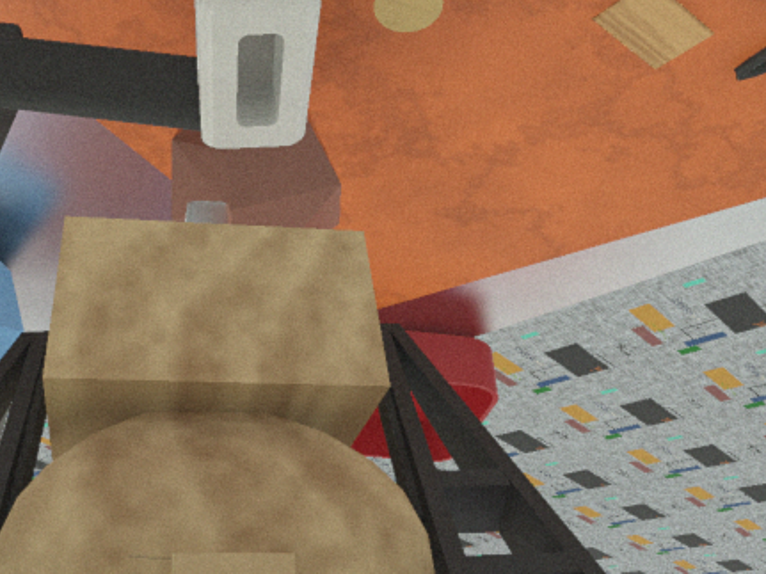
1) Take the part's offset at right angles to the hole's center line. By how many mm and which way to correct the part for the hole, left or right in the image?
11.3 mm right

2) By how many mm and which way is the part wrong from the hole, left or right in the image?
11.3 mm left

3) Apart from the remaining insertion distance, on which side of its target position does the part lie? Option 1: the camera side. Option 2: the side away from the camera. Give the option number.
2

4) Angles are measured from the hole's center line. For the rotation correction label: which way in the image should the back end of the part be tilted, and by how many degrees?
Right, 2°

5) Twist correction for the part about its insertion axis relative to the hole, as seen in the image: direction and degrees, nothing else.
counterclockwise 7°

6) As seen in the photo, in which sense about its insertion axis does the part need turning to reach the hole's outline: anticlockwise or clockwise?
anticlockwise

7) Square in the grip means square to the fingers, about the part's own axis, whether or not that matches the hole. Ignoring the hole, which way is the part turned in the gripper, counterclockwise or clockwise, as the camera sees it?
It's turned clockwise in the gripper.

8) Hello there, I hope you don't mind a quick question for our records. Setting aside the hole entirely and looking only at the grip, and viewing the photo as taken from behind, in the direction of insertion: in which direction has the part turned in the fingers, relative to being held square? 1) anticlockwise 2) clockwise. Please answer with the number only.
2

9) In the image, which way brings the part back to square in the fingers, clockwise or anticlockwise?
anticlockwise
